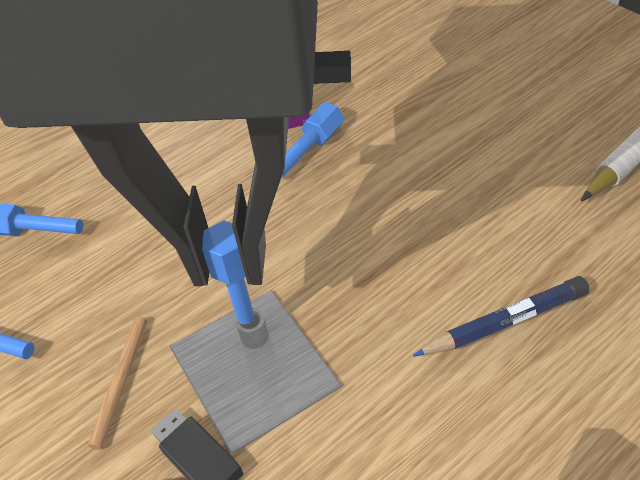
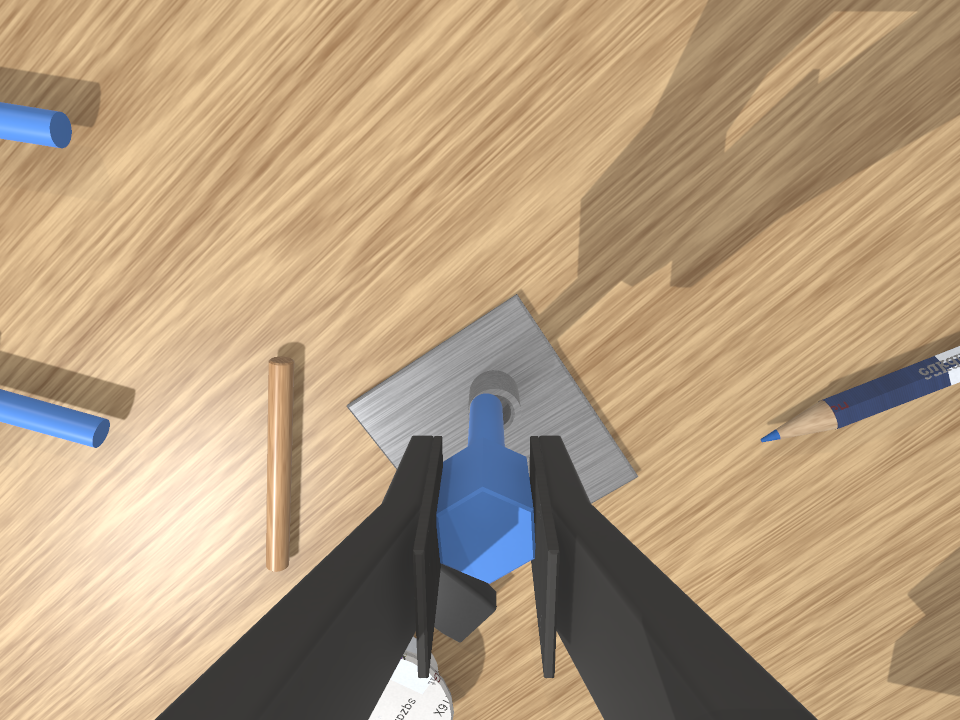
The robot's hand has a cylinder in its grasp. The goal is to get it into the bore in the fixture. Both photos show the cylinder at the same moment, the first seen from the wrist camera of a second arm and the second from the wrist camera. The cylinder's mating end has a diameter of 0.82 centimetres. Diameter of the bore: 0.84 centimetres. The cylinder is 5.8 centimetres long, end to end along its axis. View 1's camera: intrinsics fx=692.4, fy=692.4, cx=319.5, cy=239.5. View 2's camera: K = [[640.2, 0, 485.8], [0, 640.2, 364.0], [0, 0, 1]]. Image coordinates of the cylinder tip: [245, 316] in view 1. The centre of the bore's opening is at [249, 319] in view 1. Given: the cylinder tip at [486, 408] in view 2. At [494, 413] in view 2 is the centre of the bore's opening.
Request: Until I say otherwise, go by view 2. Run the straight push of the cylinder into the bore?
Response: Not yet. Shift the cylinder 2 mm right and 2 mm farther from the camera. Then slide it straight in.
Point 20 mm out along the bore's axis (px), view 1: [242, 294]
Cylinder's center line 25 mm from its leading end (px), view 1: [236, 285]
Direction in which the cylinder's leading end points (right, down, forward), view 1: [0.08, 0.64, 0.77]
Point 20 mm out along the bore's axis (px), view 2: [495, 448]
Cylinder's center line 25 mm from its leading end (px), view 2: [486, 452]
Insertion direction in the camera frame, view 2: [0.00, -0.31, 0.95]
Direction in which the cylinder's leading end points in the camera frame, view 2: [0.00, -0.31, 0.95]
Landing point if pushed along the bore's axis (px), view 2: [486, 408]
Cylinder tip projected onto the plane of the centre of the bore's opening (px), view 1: [245, 317]
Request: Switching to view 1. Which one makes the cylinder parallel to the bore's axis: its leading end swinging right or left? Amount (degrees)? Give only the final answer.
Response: 0°
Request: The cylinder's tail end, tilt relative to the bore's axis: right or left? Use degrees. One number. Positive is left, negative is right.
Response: 0
